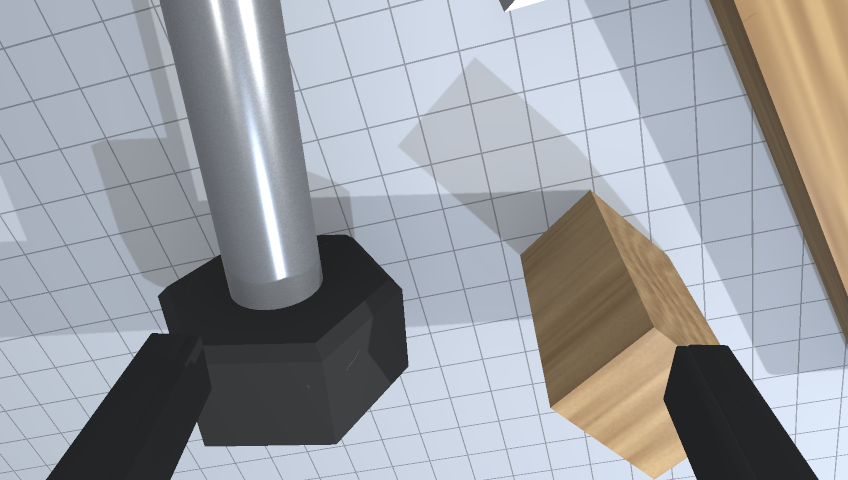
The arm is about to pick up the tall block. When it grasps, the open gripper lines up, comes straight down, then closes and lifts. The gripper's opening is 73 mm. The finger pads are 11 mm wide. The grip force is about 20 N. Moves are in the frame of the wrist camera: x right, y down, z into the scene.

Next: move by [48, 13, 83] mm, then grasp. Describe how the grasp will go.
A finger catches its edge, and pushes it aside.

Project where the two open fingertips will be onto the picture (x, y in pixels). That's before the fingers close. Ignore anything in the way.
[469, 350] and [724, 356]

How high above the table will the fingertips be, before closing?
22 mm

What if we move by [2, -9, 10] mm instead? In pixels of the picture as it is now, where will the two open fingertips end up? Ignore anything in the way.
[236, 298] and [657, 306]

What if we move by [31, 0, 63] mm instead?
[408, 315] and [694, 321]

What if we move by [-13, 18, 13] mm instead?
[159, 446] and [566, 456]

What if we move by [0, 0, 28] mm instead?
[253, 335] and [615, 343]

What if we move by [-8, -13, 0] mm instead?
[158, 279] and [618, 287]

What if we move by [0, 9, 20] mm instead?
[242, 388] and [628, 397]
